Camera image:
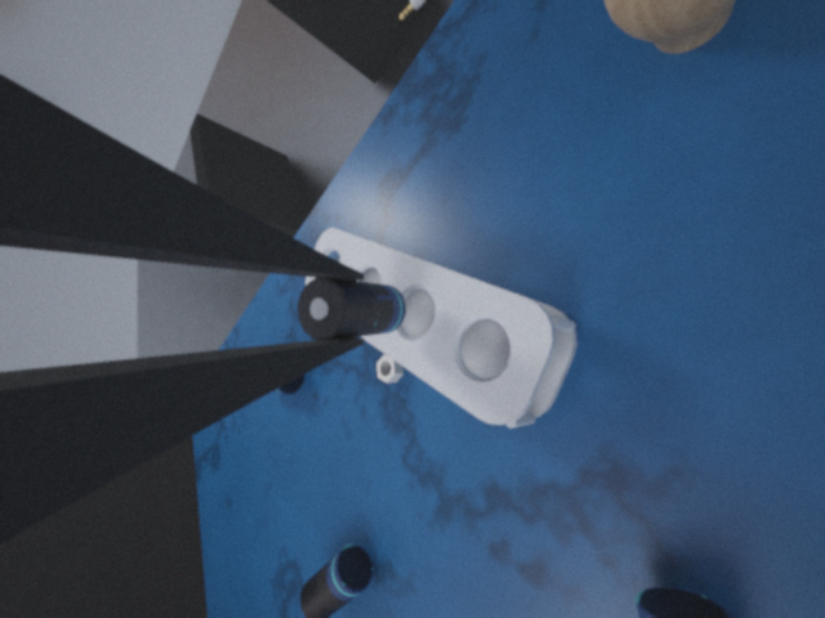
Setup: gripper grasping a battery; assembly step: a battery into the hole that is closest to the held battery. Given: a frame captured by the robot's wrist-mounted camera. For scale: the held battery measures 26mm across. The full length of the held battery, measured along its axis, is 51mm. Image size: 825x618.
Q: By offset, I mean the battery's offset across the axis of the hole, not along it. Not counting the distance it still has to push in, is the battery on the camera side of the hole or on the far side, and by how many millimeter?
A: On the far side, 5.9 mm.

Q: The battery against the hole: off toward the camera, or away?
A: away

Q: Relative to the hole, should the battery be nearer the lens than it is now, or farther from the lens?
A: Nearer

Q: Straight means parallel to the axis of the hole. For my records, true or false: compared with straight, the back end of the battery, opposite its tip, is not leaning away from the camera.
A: True

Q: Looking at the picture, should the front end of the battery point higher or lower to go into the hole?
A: lower
